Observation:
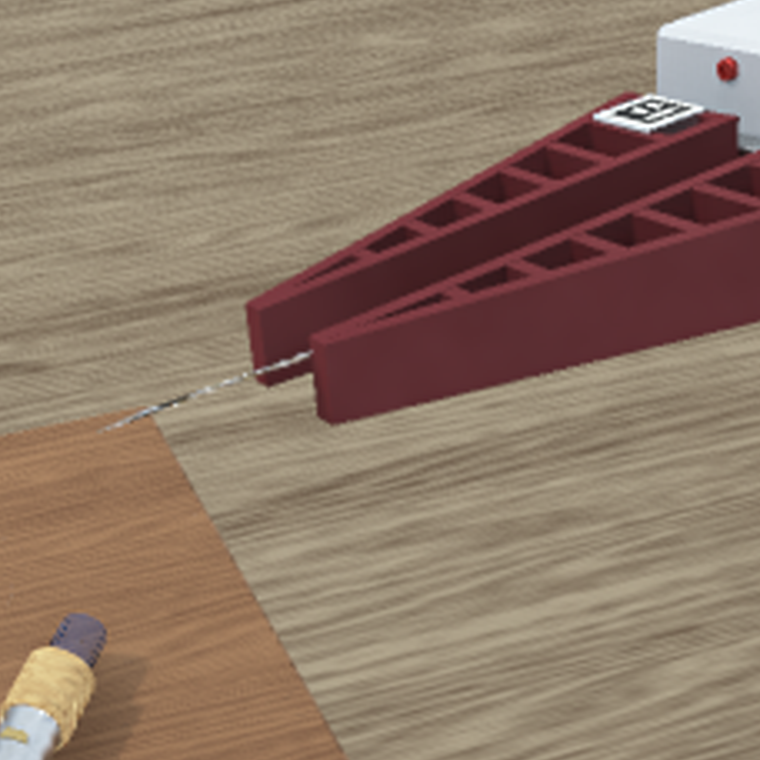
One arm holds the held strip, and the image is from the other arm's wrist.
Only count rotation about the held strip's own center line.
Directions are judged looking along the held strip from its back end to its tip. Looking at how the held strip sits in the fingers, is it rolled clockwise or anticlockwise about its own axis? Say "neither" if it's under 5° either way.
Clockwise
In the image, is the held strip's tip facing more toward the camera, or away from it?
Toward
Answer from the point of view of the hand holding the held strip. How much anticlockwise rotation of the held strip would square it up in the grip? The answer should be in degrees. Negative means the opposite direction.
30
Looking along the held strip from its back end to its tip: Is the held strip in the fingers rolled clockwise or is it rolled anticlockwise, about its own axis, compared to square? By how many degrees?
Clockwise, 30°
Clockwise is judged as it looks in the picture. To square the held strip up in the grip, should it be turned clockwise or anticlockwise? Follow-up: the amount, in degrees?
Clockwise, 30°
